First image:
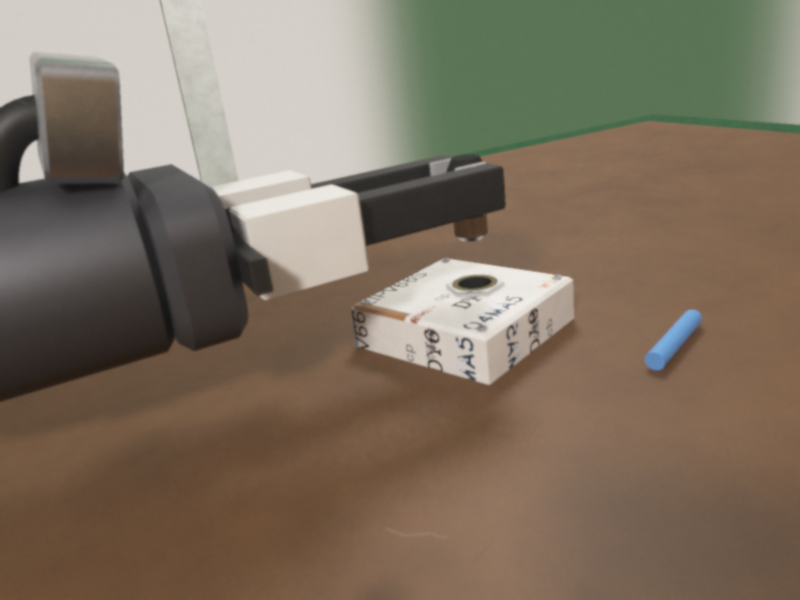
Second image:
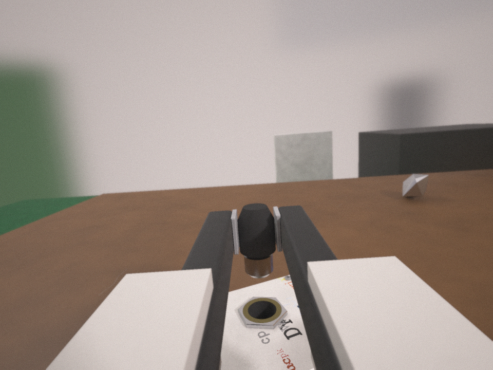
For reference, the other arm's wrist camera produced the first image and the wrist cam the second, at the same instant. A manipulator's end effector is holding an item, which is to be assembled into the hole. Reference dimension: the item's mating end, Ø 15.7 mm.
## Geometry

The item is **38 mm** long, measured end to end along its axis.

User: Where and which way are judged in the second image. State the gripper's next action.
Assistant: It's lined up and straight, so guide it straight in.
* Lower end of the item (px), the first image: (471, 237)
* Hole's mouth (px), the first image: (474, 282)
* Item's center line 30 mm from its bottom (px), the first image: (466, 174)
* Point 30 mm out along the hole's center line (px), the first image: (469, 222)
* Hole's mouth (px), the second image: (262, 309)
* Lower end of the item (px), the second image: (259, 273)
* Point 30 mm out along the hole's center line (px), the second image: (258, 260)
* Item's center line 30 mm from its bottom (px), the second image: (255, 221)
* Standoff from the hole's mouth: 22.6 mm
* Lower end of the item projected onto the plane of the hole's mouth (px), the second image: (262, 309)
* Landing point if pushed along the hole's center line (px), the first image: (475, 282)
